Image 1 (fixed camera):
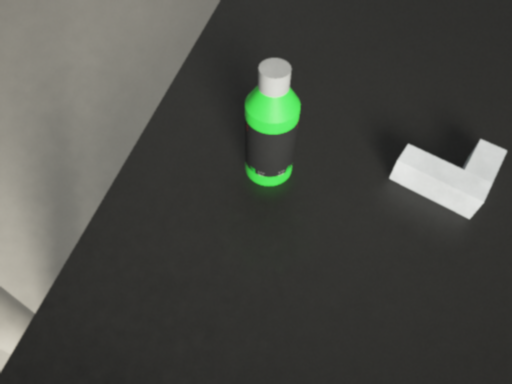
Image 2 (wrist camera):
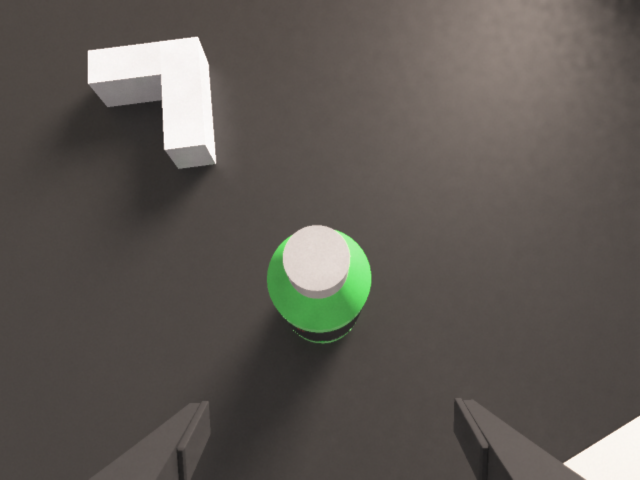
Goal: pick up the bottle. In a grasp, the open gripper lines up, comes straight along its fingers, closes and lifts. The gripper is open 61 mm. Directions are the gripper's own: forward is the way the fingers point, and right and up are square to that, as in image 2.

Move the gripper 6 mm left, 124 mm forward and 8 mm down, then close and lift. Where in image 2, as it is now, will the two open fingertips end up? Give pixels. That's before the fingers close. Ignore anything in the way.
(259, 304) and (377, 303)

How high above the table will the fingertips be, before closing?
81 mm

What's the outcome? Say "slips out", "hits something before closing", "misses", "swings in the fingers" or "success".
success

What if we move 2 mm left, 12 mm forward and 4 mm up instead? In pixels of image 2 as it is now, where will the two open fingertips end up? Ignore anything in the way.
(212, 380) and (434, 377)

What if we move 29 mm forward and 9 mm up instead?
(231, 342) and (428, 339)

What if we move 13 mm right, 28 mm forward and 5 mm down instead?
(273, 382) and (470, 380)

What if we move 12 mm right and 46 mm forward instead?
(276, 347) and (453, 345)

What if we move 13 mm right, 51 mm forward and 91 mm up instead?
(273, 79) and (459, 75)

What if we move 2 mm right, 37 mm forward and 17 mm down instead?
(245, 404) and (427, 402)

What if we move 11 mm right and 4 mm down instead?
(256, 430) and (499, 428)
